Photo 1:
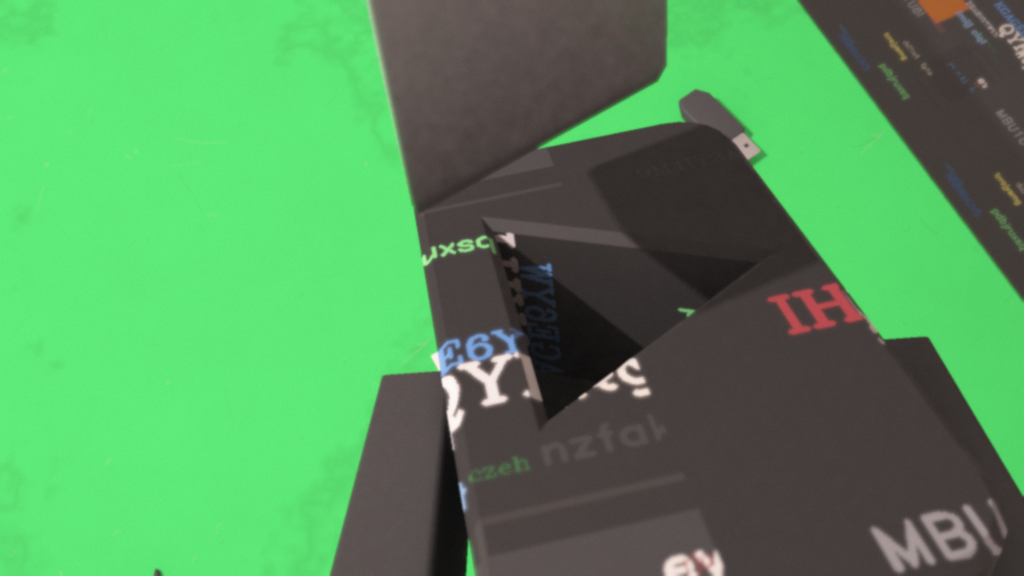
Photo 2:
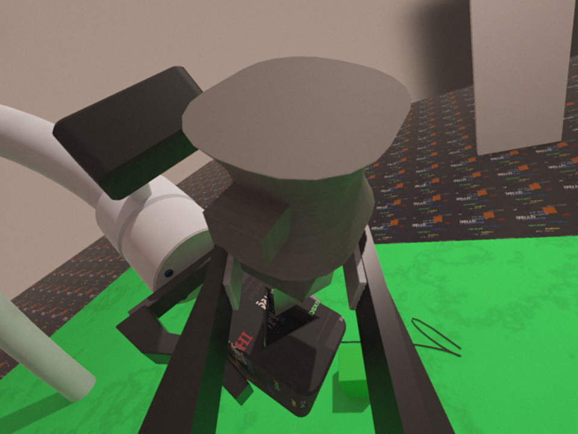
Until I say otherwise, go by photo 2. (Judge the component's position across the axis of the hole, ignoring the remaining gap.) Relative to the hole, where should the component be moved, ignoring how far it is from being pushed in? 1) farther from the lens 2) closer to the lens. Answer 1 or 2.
2

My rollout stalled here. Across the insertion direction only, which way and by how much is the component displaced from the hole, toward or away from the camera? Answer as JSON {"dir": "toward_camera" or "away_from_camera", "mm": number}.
{"dir": "away_from_camera", "mm": 5.5}

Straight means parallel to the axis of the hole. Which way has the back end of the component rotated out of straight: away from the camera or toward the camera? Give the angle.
Toward the camera, 2°

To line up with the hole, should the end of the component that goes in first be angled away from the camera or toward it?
toward

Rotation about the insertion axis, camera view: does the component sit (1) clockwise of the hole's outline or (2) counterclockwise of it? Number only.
2

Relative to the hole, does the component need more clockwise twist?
Yes.

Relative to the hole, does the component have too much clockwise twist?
No.

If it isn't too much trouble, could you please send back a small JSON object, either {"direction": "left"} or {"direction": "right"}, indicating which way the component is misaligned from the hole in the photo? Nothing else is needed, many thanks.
{"direction": "right"}
